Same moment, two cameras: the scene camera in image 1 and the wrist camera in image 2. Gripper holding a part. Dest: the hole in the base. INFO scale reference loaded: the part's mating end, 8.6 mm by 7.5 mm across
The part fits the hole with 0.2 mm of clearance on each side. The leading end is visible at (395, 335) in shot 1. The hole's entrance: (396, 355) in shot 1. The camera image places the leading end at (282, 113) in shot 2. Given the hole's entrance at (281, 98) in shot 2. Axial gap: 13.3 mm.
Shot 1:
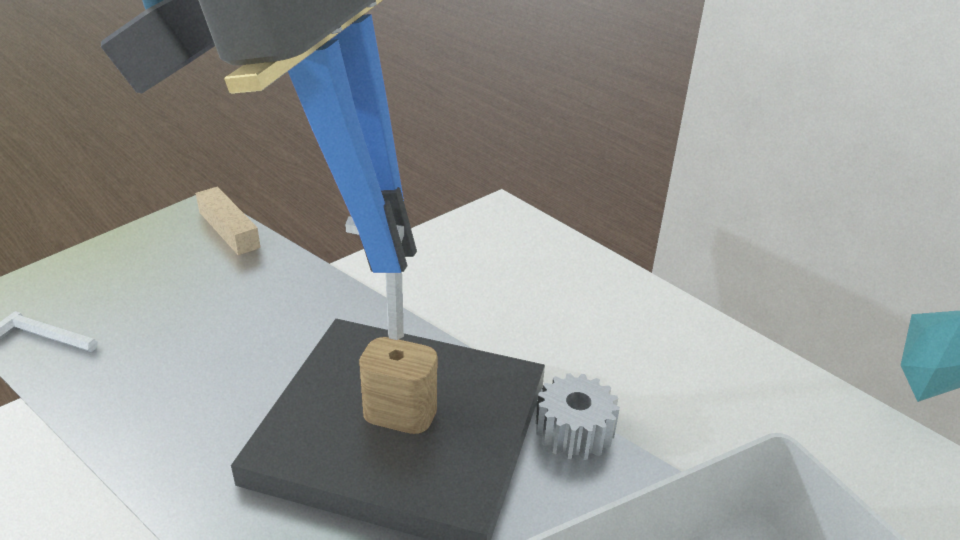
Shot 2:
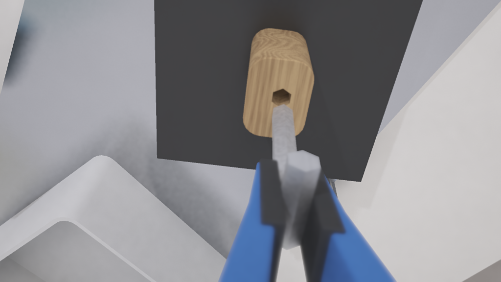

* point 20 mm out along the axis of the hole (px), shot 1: (395, 325)
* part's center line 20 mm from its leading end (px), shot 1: (394, 304)
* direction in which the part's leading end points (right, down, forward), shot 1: [-0.04, 0.82, 0.58]
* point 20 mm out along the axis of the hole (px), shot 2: (282, 121)
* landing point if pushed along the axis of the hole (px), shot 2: (281, 97)
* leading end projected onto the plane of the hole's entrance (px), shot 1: (396, 355)

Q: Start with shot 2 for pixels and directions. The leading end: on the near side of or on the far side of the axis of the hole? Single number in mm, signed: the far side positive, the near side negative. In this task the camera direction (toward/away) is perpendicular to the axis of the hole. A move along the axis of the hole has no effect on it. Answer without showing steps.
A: 0.0

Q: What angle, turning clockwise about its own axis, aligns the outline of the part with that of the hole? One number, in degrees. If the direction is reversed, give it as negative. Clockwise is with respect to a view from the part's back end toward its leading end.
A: 0.0

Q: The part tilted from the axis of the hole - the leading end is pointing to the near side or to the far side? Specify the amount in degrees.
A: 0.1° to the near side

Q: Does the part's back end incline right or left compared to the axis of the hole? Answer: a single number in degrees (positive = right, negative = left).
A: +0.2
